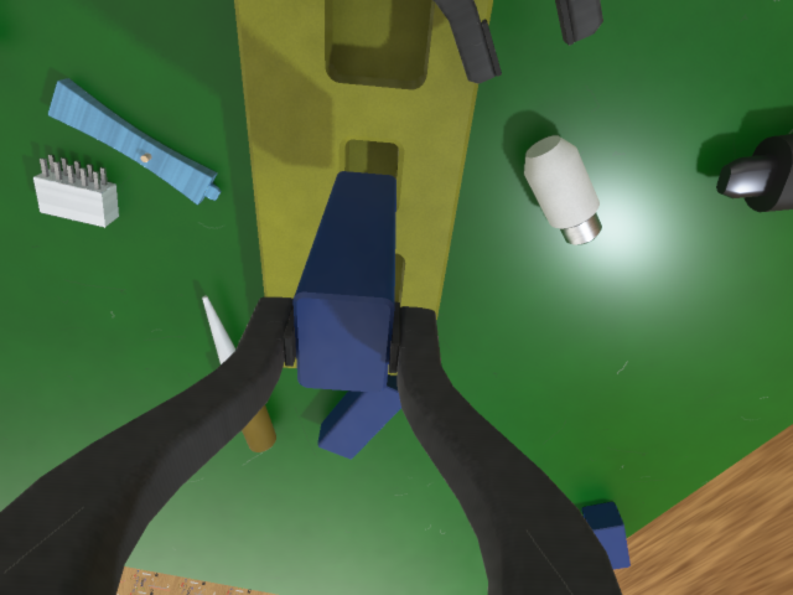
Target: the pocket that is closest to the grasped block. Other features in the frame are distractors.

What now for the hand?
It's lined up and straight, so guide it straight in.
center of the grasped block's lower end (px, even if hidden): (365,209)
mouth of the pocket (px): (370,177)
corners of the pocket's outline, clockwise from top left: (344,140), (399,145), (393,211), (343,207)
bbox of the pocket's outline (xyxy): [343, 140, 399, 211]
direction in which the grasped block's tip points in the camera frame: [0.01, -0.56, 0.83]
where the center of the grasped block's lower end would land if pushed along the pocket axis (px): (370,177)
